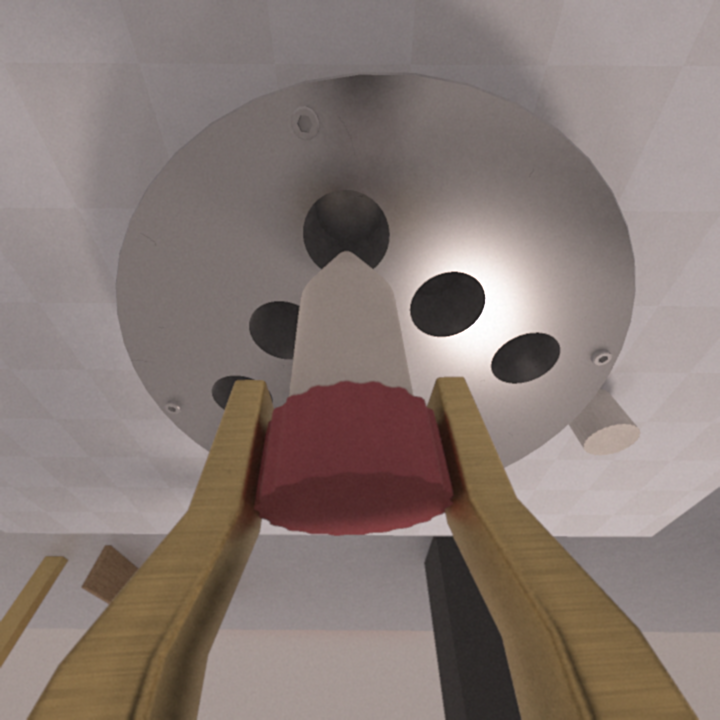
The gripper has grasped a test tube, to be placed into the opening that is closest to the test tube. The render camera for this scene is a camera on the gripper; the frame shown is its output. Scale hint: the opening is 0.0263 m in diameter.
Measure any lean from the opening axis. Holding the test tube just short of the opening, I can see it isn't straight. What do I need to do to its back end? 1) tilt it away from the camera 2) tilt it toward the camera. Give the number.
2
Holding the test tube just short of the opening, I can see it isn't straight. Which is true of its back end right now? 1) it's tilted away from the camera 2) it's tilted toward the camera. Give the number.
1
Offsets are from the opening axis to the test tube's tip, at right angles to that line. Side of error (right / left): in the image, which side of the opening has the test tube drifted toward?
Right
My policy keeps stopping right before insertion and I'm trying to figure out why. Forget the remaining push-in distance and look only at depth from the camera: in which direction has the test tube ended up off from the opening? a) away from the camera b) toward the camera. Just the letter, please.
a
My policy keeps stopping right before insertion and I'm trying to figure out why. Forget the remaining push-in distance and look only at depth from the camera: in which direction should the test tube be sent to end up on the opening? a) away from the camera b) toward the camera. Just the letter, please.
b
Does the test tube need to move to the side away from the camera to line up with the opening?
No
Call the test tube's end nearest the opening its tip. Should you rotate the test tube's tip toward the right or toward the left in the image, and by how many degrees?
Toward the right, 4°
